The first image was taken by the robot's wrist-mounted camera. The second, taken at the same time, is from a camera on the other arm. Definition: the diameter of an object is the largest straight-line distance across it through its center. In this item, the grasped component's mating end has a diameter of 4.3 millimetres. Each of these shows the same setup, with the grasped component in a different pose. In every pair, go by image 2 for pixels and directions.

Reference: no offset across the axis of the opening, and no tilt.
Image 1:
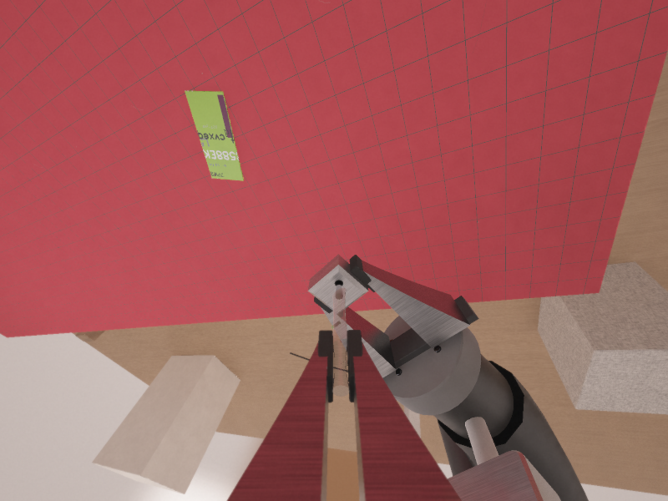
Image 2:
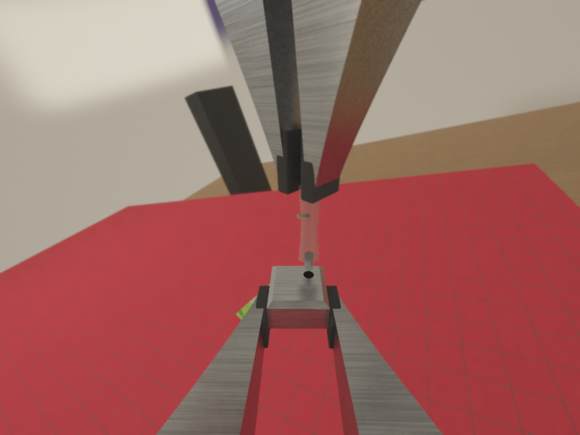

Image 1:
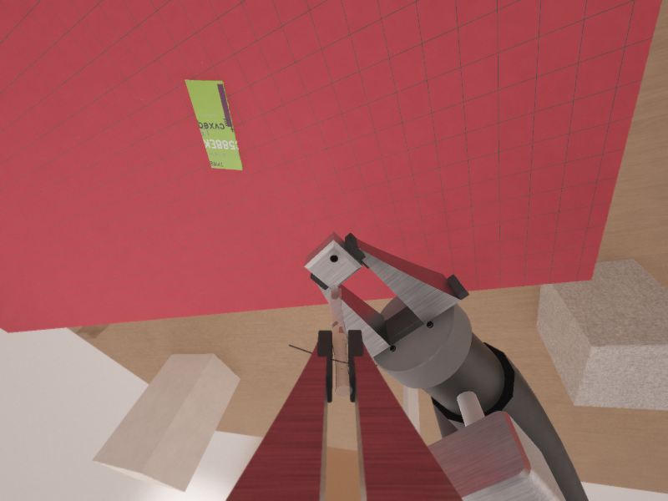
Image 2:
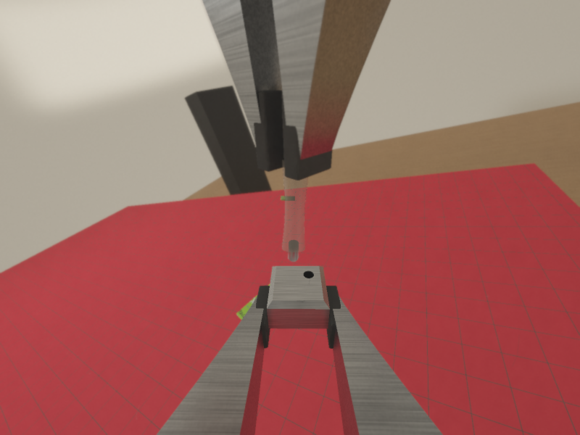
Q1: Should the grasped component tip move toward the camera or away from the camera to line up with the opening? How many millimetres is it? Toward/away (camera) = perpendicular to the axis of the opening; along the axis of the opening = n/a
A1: 7.7 mm away
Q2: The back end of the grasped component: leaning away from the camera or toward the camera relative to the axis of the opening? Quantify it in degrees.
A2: 3° toward

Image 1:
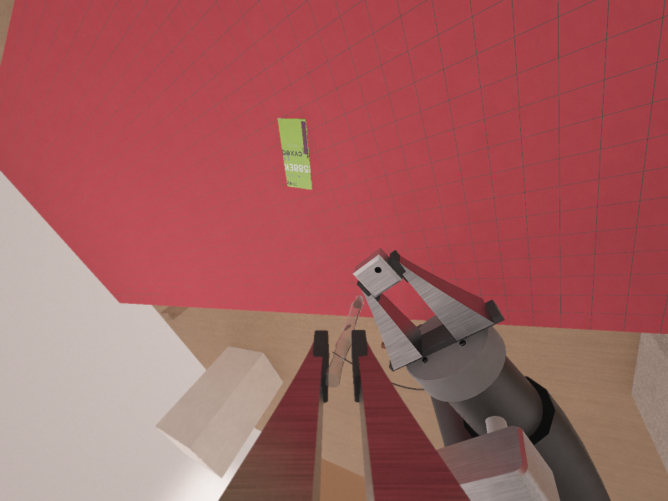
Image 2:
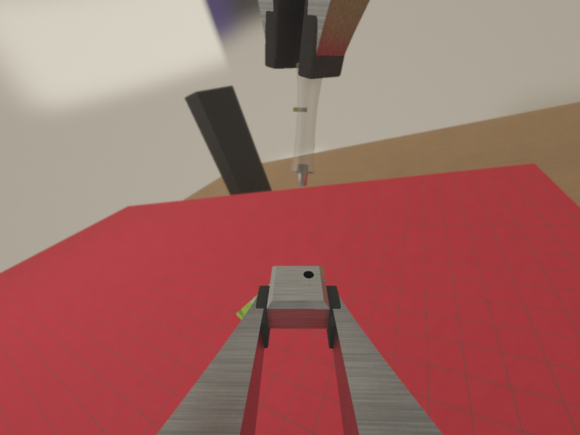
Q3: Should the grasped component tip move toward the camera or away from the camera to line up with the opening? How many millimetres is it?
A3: 6.7 mm toward
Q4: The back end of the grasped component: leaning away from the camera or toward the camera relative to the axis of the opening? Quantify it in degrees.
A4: 5° away

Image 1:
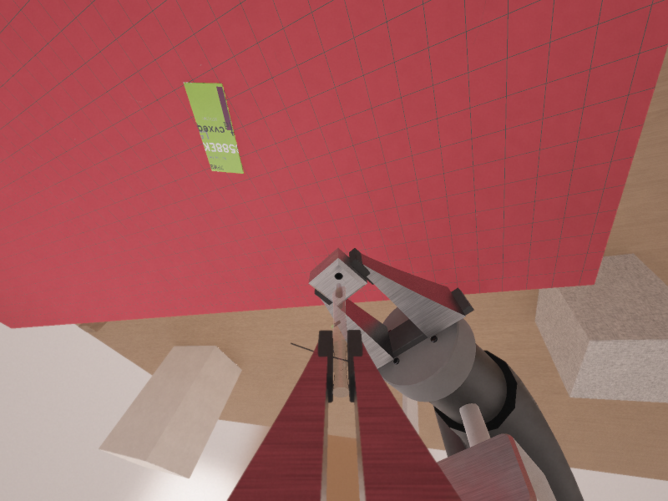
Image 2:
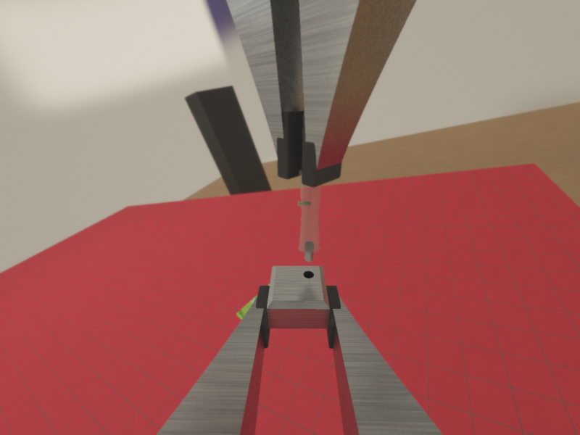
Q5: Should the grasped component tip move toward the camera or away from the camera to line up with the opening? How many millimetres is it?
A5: 0.1 mm toward
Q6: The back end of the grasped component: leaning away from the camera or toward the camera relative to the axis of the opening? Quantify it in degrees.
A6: 0°

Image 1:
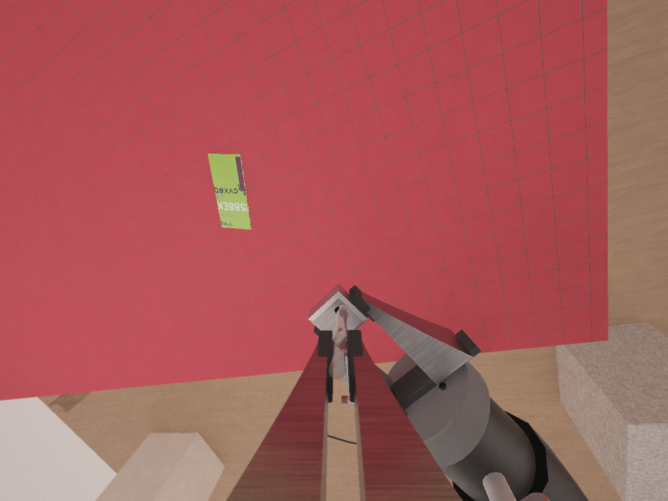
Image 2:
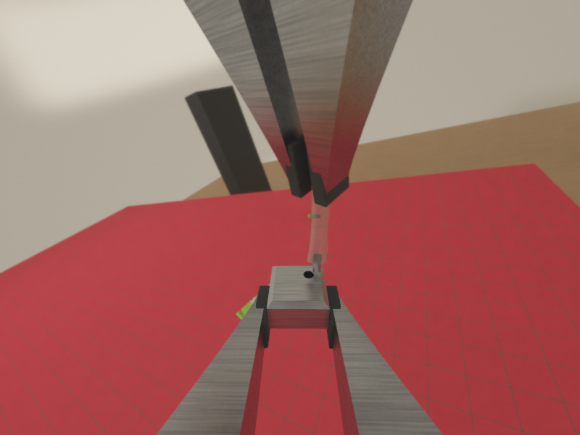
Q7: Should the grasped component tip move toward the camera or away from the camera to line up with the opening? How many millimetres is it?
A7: 0.6 mm toward
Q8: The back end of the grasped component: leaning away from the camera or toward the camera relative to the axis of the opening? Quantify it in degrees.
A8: 6° away
